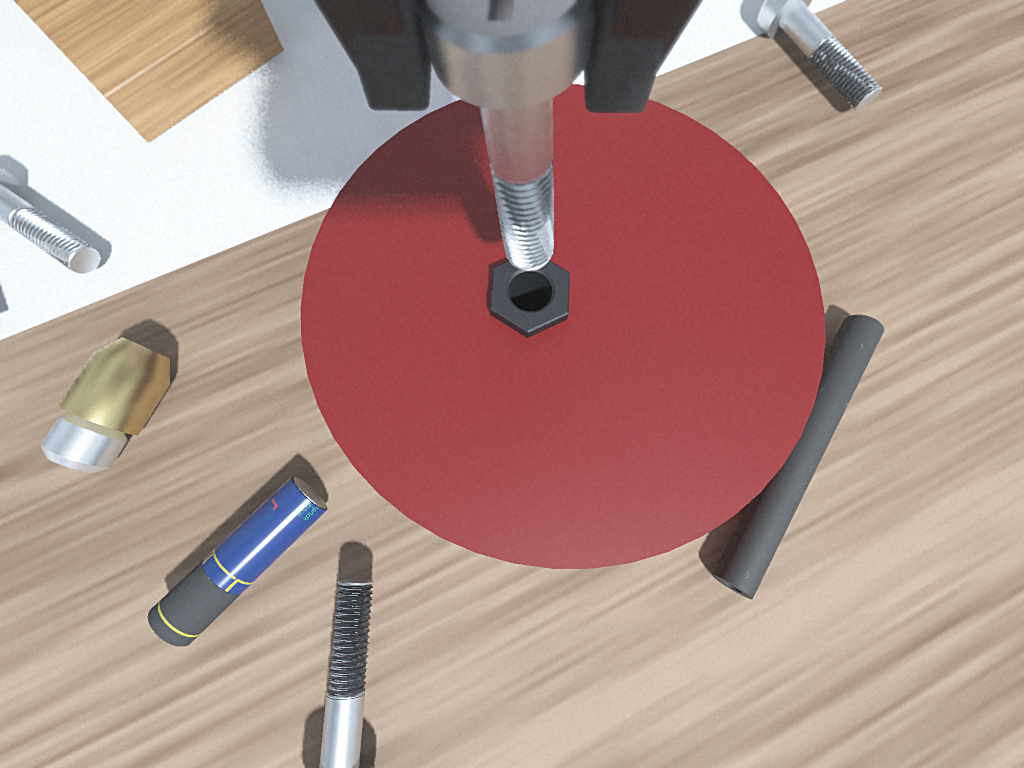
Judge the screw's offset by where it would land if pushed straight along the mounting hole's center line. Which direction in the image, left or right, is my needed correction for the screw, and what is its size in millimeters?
Right, 1.1 mm
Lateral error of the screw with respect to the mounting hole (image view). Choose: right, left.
Left
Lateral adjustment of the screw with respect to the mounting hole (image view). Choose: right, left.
Right
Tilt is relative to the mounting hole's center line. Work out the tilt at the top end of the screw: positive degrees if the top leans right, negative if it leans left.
-5.3°
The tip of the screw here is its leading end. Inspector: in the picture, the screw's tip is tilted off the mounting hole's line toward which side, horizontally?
Right
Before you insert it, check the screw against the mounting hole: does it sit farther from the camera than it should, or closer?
Closer
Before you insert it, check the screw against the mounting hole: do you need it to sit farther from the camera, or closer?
Farther
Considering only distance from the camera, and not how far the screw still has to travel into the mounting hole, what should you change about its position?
Move it farther from the camera
